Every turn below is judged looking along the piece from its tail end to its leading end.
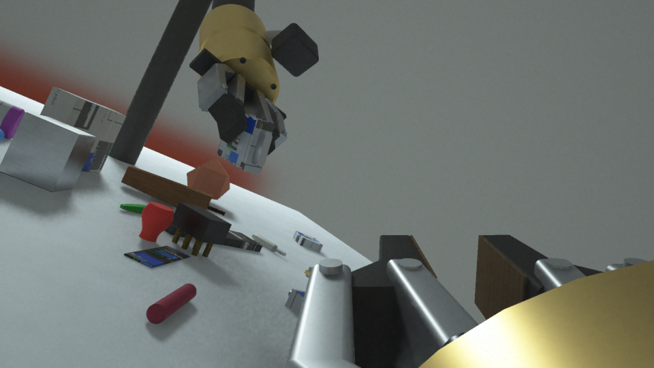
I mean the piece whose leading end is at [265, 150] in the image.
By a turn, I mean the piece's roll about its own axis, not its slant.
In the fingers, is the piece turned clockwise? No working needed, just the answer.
yes
